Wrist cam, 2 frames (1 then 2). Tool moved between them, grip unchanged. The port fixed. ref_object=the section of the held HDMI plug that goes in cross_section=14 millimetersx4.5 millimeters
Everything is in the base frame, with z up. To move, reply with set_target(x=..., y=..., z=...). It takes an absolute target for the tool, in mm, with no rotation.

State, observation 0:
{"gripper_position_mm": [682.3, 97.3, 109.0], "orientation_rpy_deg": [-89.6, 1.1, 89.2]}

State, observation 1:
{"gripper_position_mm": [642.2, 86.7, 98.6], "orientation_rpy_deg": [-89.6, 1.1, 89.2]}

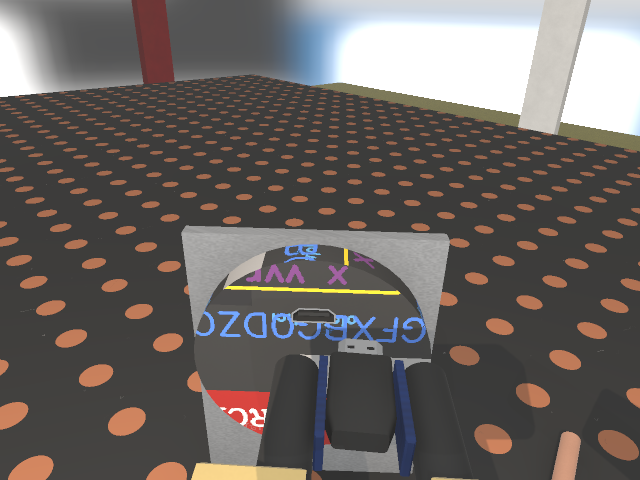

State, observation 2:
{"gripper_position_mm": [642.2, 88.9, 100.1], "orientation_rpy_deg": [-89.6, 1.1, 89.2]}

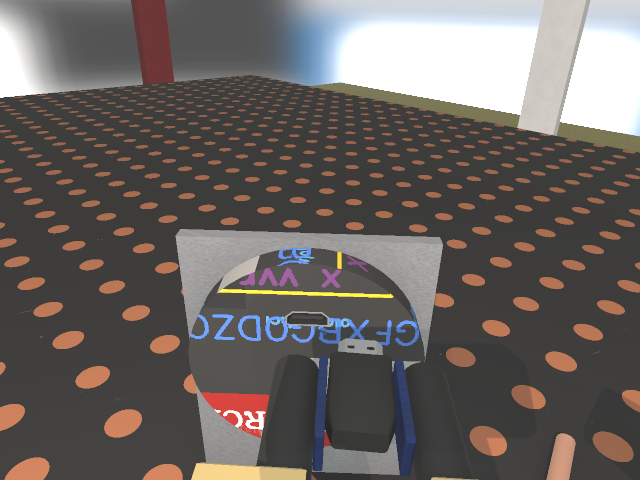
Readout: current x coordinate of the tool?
642.2
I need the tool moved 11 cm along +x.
set_target(x=752.2, y=88.9, z=100.1)
